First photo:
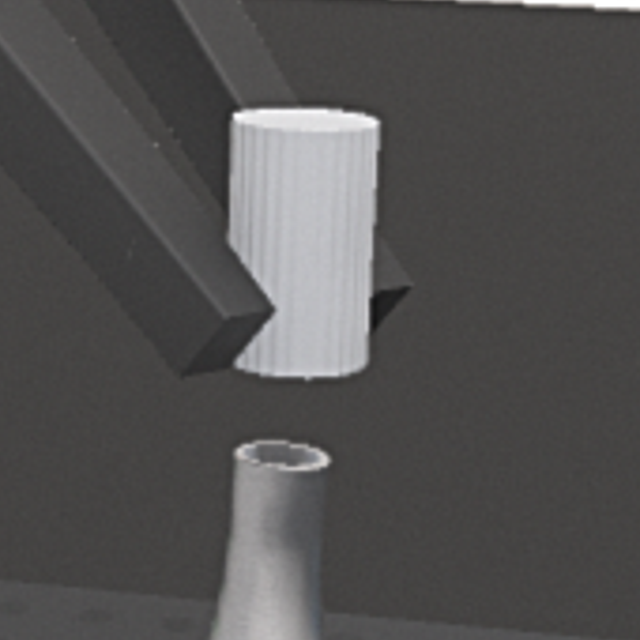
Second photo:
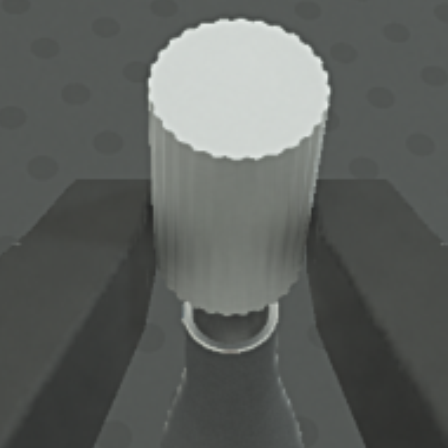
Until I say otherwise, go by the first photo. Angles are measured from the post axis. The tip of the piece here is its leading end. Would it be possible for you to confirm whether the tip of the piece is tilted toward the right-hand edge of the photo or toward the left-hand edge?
It is tilted toward the right-hand edge.
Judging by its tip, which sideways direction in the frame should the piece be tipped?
Left
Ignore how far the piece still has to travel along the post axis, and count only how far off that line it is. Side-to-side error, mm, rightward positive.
0.7 mm
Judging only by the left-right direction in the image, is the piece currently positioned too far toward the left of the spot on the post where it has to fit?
No
